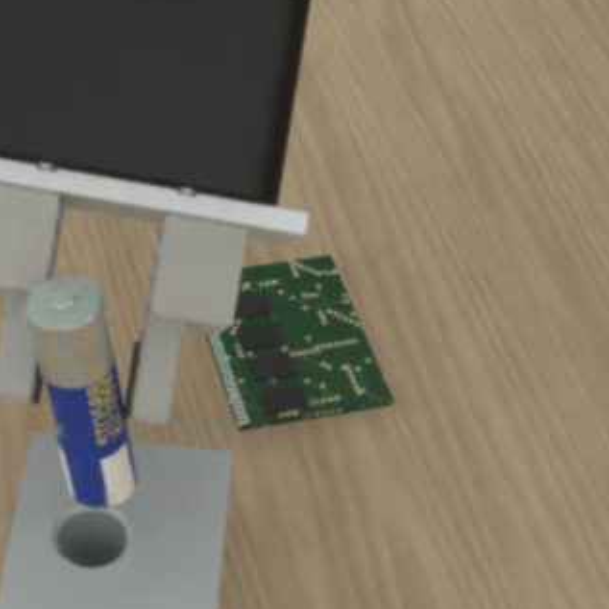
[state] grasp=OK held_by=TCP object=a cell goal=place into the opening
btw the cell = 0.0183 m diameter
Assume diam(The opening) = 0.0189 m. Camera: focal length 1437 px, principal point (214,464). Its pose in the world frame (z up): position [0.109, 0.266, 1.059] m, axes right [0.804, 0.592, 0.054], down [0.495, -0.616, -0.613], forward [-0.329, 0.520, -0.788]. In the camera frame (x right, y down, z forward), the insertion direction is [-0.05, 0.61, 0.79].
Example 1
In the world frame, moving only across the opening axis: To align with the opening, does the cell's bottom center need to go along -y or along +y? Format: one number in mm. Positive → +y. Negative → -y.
-6.7

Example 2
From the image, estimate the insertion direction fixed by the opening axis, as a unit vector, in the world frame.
[0.00, 0.00, -1.00]

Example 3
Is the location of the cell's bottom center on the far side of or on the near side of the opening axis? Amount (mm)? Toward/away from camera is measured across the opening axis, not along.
far side, 6.1 mm

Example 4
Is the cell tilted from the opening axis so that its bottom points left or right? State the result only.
right

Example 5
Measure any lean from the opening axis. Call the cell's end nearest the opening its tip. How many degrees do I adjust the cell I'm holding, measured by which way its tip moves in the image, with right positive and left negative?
-8°

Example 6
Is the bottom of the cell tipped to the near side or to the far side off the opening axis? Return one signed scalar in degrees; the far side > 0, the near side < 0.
-4

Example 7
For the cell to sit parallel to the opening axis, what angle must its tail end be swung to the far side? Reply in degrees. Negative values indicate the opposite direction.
-4

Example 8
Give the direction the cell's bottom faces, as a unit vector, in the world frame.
[0.14, 0.04, -0.99]
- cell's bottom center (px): (103,482)
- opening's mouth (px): (92,535)
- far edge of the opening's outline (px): (92,507)
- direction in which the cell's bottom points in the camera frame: [0.08, 0.66, 0.75]
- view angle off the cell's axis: 41 degrees
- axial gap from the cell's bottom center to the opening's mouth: 15.6 mm
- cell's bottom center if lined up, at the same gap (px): (91,501)
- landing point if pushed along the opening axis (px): (103,516)
